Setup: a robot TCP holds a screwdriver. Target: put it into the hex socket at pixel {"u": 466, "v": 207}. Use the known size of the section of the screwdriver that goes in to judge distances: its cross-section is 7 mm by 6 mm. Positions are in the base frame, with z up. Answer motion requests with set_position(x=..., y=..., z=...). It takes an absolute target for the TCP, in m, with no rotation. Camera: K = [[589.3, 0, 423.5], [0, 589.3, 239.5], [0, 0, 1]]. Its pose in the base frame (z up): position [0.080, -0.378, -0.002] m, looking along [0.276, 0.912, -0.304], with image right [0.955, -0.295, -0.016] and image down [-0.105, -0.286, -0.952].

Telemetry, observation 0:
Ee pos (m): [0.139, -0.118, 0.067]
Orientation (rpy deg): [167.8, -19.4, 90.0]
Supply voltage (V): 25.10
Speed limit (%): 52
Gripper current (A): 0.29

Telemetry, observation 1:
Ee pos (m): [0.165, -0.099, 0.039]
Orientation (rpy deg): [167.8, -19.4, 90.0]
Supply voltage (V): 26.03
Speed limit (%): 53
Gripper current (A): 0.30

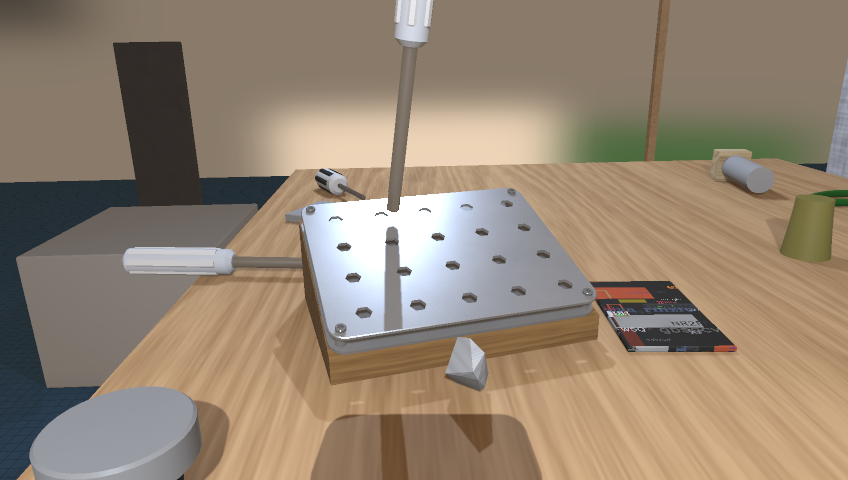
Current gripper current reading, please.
0.30 A
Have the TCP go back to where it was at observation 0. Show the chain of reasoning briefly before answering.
Now at [0.165, -0.099, 0.039]
Move by [-0.026, -0.019, 0.028]
x: 0.165 - 0.026 = 0.139
y: -0.099 - 0.019 = -0.118
z: 0.039 + 0.028 = 0.067
Answer: set_position(x=0.139, y=-0.118, z=0.067)
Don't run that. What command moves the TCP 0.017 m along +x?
set_position(x=0.182, y=-0.099, z=0.039)
